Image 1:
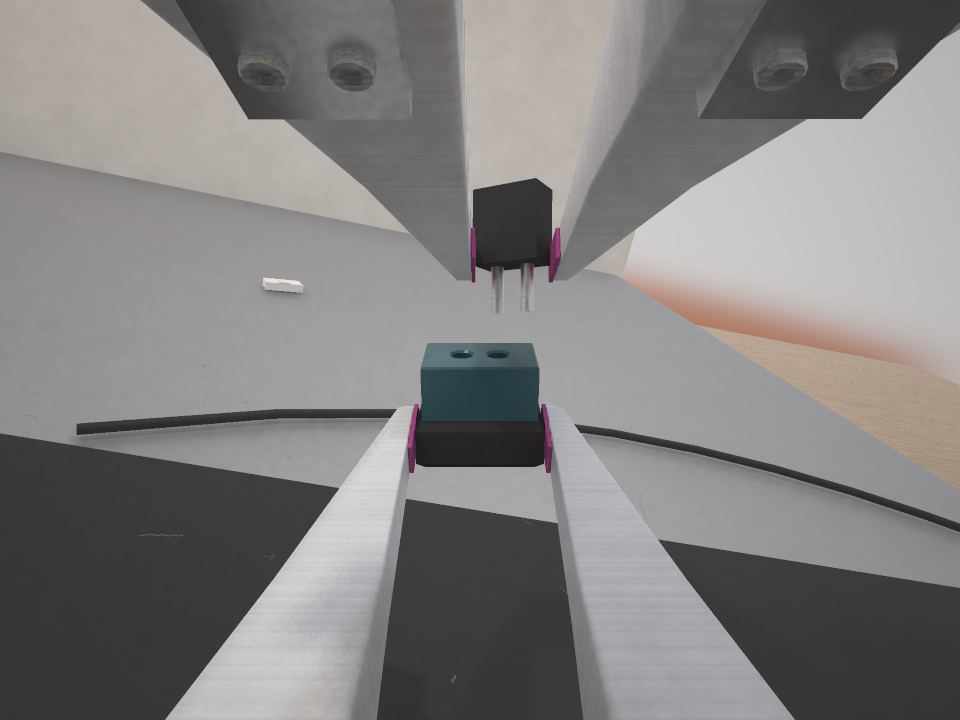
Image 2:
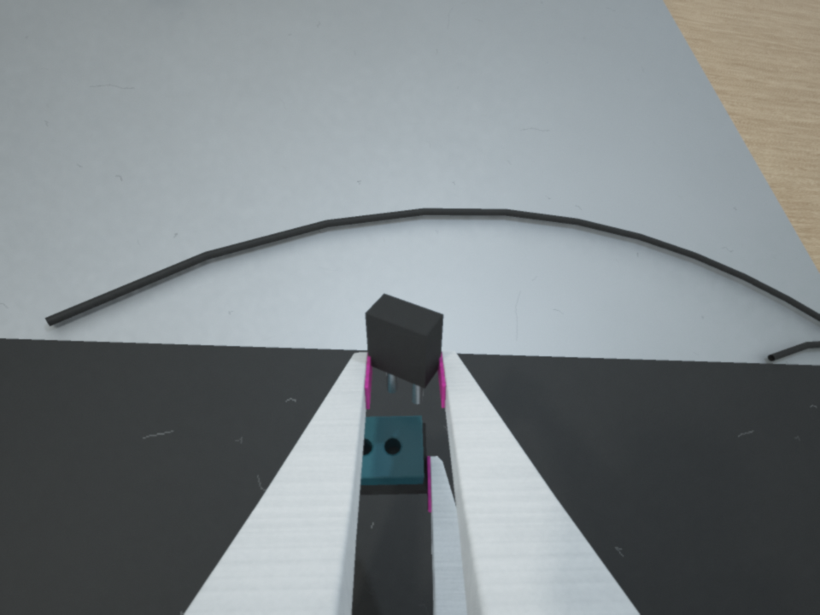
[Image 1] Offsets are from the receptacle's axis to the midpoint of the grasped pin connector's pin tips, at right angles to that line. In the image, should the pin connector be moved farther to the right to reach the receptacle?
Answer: No
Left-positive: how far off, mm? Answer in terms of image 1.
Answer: -7.3 mm
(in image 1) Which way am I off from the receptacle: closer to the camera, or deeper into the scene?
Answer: Deeper into the scene.
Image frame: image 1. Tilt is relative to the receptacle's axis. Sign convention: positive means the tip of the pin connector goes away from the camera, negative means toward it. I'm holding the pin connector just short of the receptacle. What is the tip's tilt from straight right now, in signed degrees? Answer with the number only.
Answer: -23
